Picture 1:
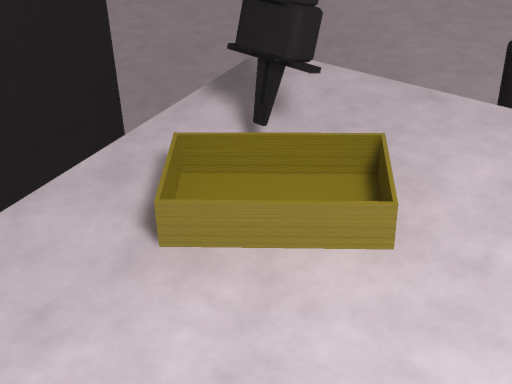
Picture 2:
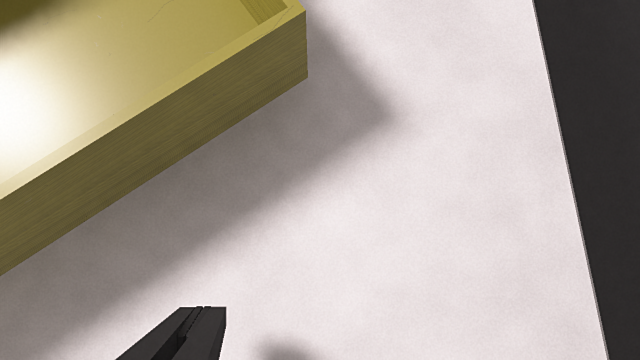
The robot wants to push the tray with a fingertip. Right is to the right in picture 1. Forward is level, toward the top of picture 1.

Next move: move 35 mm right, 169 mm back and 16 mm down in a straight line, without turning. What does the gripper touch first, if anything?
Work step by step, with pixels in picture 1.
Path of the gripper's tip: (259, 124) to (301, 235)
Height above the table: 24 mm to 8 mm
After 54 mm, a finger hits the tray at (275, 155).
Answer: The tray
